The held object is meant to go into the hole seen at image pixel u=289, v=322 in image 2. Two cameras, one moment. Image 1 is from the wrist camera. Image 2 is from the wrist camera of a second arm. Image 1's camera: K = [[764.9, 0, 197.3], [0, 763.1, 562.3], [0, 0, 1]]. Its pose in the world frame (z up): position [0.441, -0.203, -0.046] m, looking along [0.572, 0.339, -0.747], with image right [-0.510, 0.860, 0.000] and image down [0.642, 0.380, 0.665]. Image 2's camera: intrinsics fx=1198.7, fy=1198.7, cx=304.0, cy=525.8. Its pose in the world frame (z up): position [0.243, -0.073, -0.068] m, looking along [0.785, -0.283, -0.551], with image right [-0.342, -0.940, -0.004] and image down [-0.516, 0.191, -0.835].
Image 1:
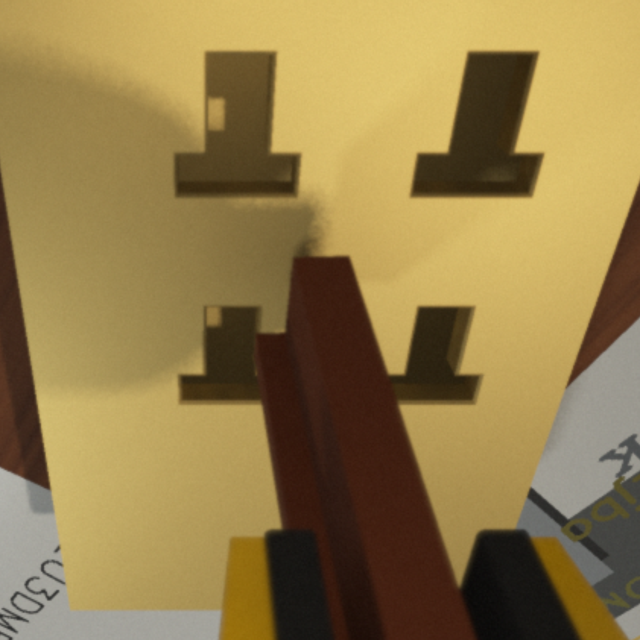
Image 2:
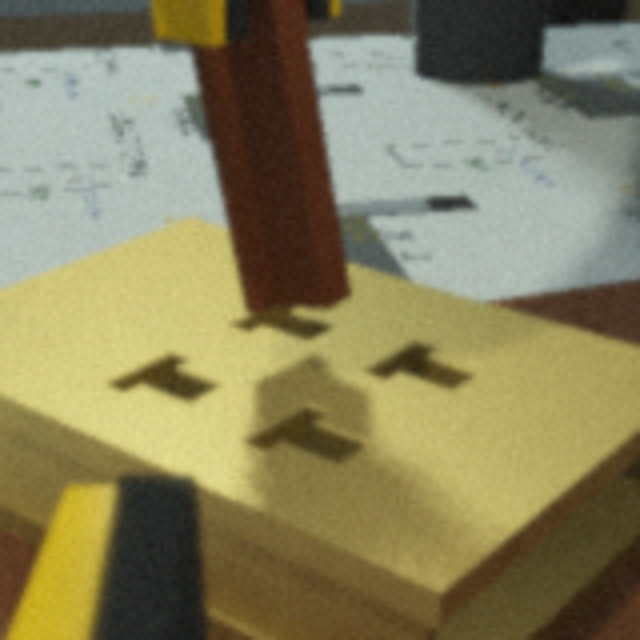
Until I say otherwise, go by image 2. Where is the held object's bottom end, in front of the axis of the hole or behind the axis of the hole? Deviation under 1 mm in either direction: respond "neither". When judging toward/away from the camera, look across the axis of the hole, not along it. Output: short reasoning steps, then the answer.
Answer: Image 2: leading end at (305, 300), hole at (289, 322)
Image 1: leading end at (313, 308), hole at (231, 357)
Let g be the gap along the axis, d the offset away from image 2's camera, and s the offset to the right in image 2
s ≈ 3.9 mm
In image 2 it looks 4.7 mm out along the axis: 0.92 g + 0.4 d = 4.7
In image 1 it looks 14.5 mm across the axis (right is positive): -0.82 d - 0.57 s = 14.5
Solving: g = 14.0 mm, d = -20.4 mm
Answer: in front
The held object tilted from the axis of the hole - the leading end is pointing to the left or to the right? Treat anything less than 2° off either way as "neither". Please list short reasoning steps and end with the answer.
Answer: Leading end at (305, 300)
50 mm back along its center line: (261, 63)
If it were straight, that would be at (304, 63)
The difference has a component of 43.3 px to the left
At about 5.01 px/mm, that's 43.3 / 5.01 = 8.6 mm
Its rear end leans asin(8.6 / 50) = 10° that way, so its leading end points to the right
Answer: right
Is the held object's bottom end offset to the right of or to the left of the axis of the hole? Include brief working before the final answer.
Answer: Leading end at (305, 300), hole at (289, 322)
Gap along the axis ≈ 14.1 mm
Pushed straight in, it lands at (306, 358)
Its miss has a component of 16.6 px to the right
Scale that way ≈ 4.26 px/mm
Offset = 16.6 / 4.26 = 3.9 mm
Answer: right
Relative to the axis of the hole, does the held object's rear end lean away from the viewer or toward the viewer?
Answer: away
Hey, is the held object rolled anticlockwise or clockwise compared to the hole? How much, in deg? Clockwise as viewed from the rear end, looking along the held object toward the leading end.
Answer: 0°
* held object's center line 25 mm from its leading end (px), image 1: (338, 405)
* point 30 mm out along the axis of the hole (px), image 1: (237, 439)
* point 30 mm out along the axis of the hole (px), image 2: (287, 199)
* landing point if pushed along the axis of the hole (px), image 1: (305, 276)
